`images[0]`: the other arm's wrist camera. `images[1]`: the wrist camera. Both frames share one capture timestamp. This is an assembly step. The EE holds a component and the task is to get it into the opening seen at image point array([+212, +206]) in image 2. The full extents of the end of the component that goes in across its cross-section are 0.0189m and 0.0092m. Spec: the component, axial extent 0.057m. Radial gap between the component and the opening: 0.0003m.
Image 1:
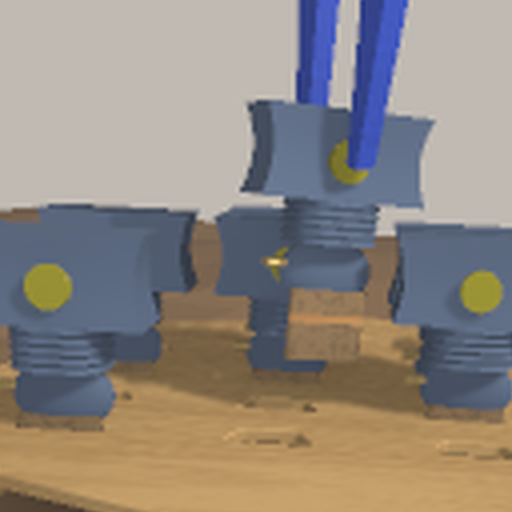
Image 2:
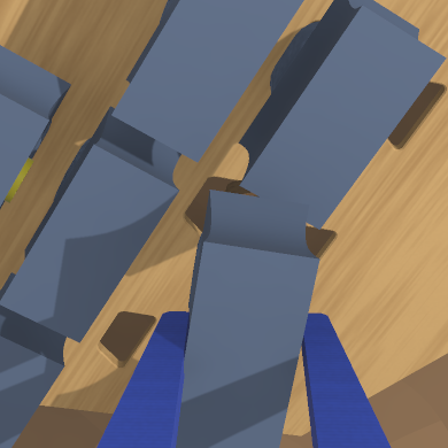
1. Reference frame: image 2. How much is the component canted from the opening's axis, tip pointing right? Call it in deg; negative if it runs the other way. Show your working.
Tip at (242, 209)
50 mm back along its center line: (241, 334)
If it were straight, that would be at (247, 350)
The difference has a component of 6.2 px left
At about 5.91 px/mm, that's 6.2 / 5.91 = 1.0 mm
Its tail end leans asin(1.0 / 50) = 1° that way, so its tip points right
So: 1

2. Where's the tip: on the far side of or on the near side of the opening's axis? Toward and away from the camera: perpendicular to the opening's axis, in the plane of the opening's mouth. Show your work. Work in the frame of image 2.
Image 2: tip at (242, 209), opening at (212, 206)
Image 1: tip at (316, 357), opening at (278, 403)
Let g be the gap along the axis, d the offset away from image 2's camera, and s the offset to the right in image 2
s ≈ 7.3 mm
In image 2 it looks 0.6 mm out along the axis: 0.47 g + 0.88 d - 0.04 s = 0.6
In image 1 it looks 11.8 mm out along the axis: 0.96 g - 0.12 d - 0.25 s = 11.8
Solving: g = 13.4 mm, d = -6.2 mm
So: Near side

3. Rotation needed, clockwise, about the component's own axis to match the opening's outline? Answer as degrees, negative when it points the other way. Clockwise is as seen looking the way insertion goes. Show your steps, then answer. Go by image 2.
Across its tip, its midline runs from (223, 207) to (261, 212)
Matched to the opening, that would run from (226, 200) to (258, 218)
So it's rolled about 22° counterclockwise
So: 22

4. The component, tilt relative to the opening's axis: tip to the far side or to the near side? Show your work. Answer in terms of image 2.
If it were straight, the component would be seen about 28° from end-on
It's seen about 25° from end-on
Its tail end leans 28 - 25 = 3° to the near side, so its tip points to the far side
So: Far side
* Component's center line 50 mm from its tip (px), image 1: (337, 144)
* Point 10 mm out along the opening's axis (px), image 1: (280, 365)
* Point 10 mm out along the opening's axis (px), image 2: (211, 225)
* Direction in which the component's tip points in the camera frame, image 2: [0.01, -0.29, 0.96]
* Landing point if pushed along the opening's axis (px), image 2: (241, 184)
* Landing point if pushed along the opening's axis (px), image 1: (313, 409)
